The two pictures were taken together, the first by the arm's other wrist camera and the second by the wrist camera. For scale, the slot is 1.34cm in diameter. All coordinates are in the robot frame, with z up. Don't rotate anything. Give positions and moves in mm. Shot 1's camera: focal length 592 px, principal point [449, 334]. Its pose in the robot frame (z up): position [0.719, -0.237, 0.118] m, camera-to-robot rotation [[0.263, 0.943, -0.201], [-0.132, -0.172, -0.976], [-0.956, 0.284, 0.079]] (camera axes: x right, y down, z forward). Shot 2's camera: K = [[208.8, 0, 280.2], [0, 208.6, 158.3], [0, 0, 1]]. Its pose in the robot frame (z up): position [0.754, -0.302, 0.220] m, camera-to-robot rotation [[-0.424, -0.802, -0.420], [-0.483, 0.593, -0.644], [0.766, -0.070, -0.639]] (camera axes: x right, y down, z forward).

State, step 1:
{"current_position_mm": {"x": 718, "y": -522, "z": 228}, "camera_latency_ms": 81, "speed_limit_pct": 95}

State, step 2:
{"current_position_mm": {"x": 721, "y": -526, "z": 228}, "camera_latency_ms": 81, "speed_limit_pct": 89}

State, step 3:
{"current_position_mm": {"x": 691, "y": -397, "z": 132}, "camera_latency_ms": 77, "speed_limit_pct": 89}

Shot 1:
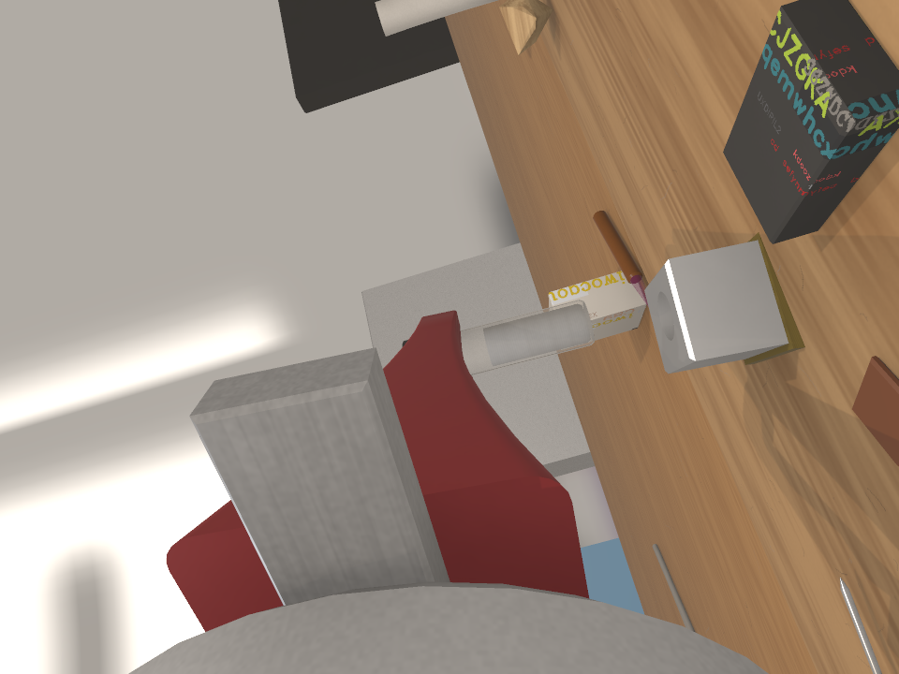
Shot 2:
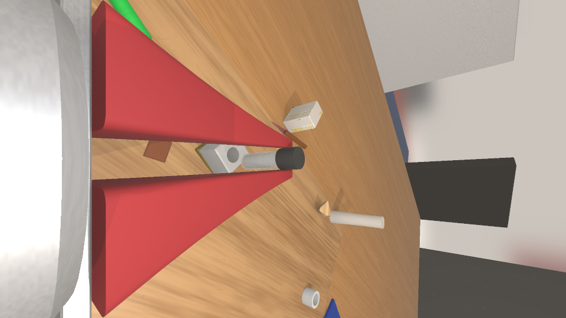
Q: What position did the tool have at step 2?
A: {"x": 721, "y": -526, "z": 228}
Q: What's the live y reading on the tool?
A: -397
